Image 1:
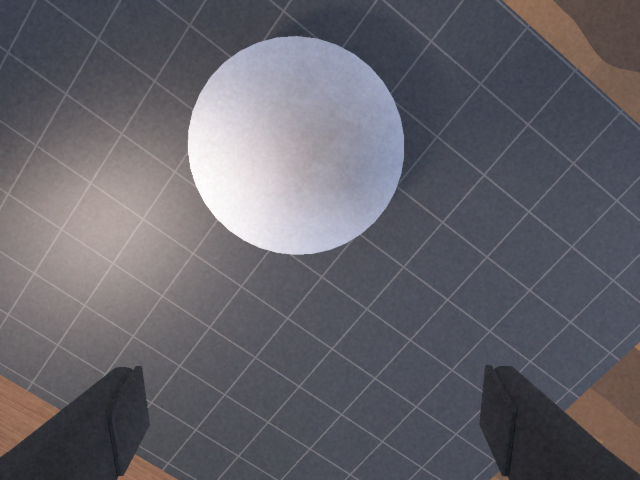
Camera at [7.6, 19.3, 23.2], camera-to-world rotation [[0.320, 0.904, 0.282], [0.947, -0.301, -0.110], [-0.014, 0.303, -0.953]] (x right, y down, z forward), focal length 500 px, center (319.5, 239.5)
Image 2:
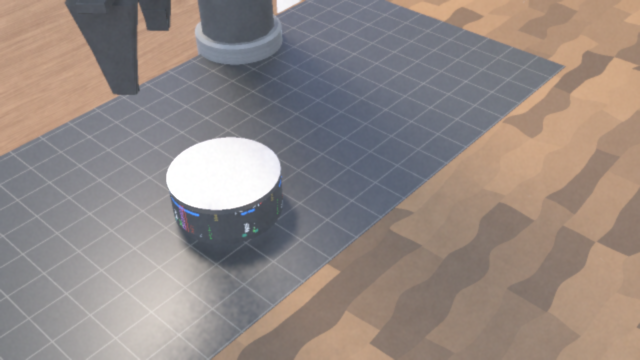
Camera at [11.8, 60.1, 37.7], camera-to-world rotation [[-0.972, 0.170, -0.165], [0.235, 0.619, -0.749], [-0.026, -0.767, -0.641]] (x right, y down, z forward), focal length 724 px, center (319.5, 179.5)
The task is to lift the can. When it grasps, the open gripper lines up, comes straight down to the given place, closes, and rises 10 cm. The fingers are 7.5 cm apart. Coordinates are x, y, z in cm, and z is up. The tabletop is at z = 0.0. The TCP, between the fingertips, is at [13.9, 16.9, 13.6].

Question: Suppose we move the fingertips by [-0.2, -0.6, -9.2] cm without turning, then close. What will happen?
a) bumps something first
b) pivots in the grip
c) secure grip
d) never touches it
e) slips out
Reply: d

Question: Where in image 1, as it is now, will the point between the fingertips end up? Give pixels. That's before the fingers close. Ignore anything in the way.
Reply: [302, 256]
